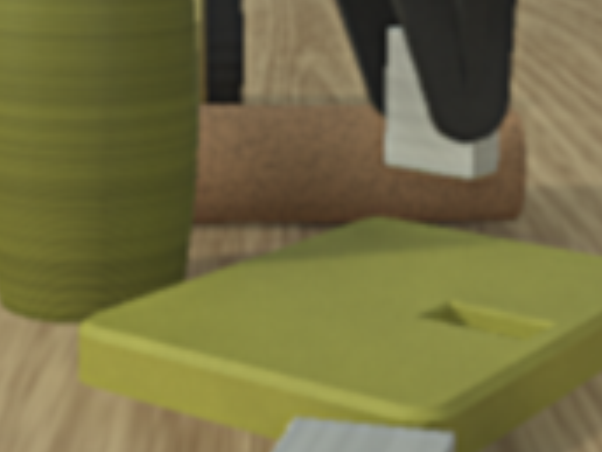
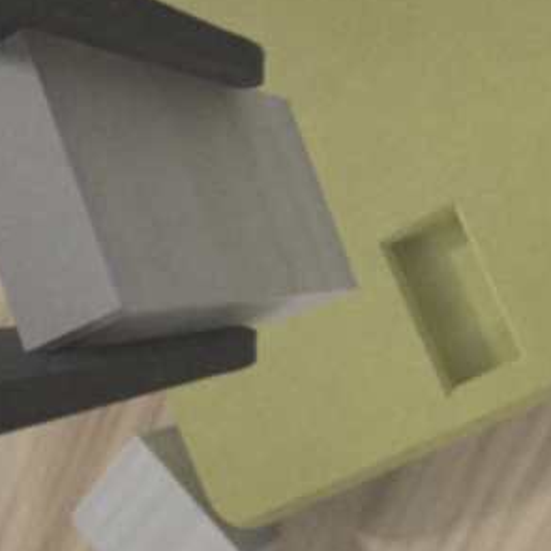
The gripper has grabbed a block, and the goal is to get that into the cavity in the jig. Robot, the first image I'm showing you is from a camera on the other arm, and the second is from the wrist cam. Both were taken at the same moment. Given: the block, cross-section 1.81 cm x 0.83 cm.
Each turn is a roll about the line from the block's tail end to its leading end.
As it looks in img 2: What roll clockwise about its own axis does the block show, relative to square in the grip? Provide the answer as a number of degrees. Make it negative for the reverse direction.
-25
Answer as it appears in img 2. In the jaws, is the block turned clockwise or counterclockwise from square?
counterclockwise
